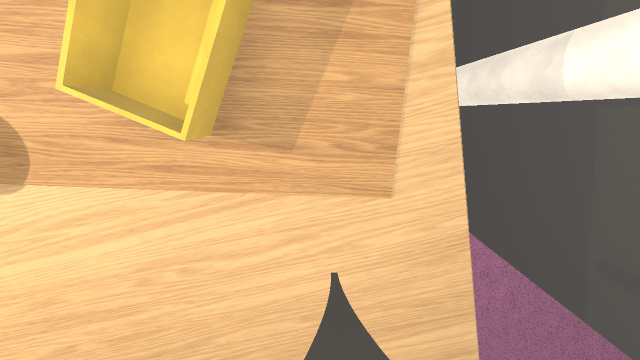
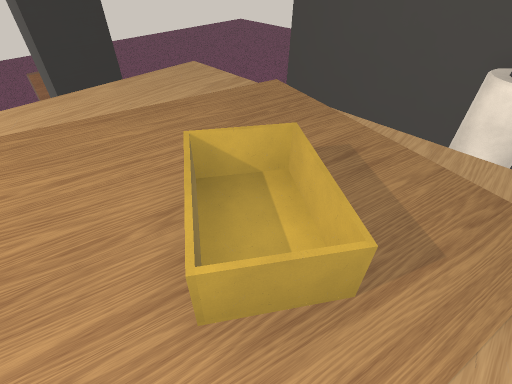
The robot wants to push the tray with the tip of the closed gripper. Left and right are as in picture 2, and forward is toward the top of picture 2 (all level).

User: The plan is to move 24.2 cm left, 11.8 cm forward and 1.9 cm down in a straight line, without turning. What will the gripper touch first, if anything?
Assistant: Nothing
